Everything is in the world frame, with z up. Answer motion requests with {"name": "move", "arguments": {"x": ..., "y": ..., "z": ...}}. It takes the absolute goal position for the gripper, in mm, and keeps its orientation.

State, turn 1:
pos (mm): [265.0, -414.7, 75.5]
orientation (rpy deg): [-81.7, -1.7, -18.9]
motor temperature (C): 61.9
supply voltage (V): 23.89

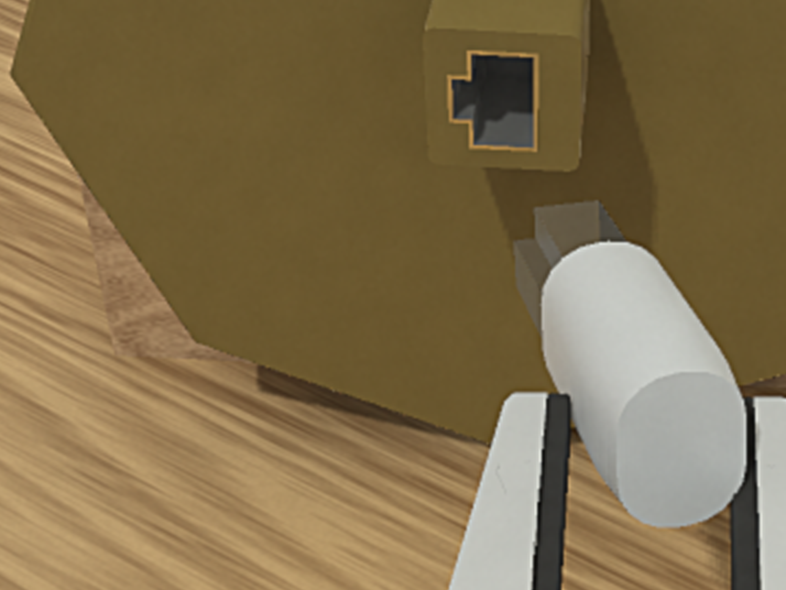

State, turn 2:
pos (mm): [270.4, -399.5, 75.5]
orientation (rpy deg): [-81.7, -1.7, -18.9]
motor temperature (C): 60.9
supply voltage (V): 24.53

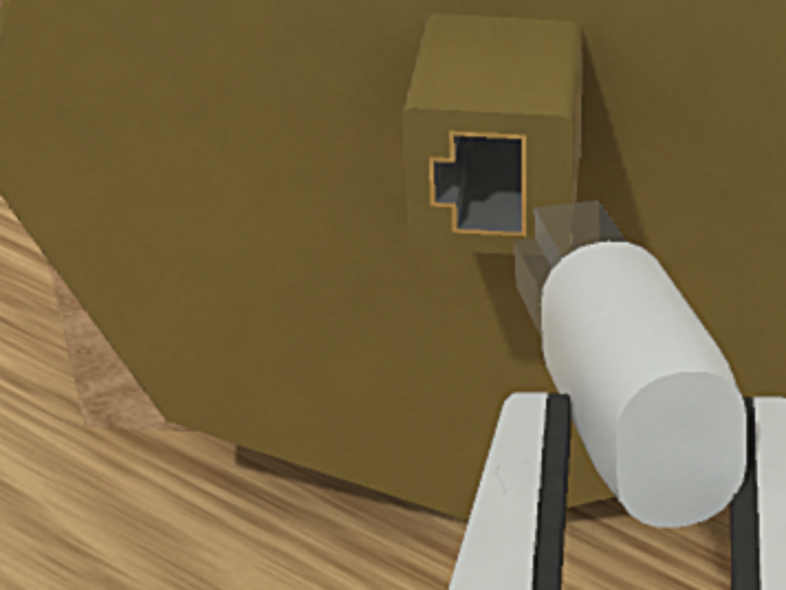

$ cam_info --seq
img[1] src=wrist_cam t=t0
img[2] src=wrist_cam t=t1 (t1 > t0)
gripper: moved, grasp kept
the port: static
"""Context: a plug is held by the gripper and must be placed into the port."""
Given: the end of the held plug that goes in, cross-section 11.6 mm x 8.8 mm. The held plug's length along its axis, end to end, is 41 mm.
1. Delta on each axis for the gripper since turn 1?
[5.4, 15.2, 0.0]
